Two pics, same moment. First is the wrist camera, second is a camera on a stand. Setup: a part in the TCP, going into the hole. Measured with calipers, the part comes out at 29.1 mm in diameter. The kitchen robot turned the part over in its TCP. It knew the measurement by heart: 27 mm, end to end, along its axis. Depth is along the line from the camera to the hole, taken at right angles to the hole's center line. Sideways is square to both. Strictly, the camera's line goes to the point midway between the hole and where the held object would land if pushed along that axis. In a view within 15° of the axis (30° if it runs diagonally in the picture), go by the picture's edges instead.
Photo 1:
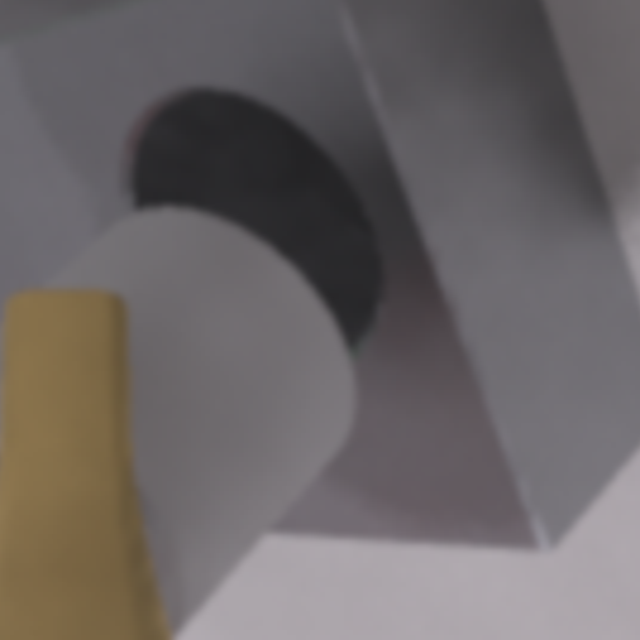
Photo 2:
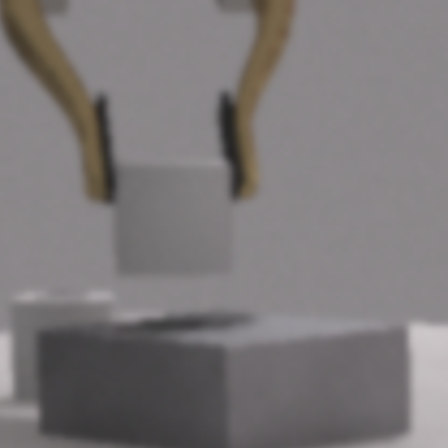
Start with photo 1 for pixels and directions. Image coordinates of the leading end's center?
(216, 348)

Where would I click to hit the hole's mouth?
(245, 239)

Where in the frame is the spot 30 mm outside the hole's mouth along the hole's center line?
(39, 409)

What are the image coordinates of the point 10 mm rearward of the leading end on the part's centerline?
(154, 410)

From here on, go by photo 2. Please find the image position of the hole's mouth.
(168, 325)

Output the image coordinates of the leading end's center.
(174, 275)

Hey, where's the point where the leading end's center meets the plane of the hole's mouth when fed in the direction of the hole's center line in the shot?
(175, 323)

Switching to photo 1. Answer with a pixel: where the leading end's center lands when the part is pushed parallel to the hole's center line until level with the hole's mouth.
(289, 284)

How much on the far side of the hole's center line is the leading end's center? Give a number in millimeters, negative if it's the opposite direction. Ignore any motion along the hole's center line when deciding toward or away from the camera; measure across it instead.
-0.8

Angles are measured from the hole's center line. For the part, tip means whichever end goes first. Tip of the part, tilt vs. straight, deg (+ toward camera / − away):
-2°

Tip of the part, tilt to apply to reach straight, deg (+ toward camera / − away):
2°

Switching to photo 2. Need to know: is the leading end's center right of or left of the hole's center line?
right

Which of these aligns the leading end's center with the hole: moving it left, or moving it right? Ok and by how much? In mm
left, 1.8 mm
